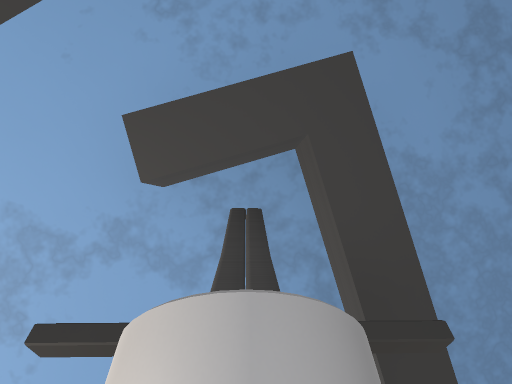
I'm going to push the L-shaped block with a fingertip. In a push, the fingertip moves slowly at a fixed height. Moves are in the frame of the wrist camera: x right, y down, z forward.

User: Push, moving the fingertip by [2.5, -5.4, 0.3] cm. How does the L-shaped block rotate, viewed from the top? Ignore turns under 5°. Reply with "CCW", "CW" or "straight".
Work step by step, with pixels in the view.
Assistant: The push goes from [246, 212] to [301, 91].
In the view, it goes mostly up.
The center of mass is at [312, 194].
The push's line passes left of the center of mass.
Pushing up, left of the center of mass, turns it clockwise.
Answer: CW

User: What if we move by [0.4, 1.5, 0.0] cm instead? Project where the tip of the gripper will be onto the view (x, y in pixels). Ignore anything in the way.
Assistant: [255, 246]
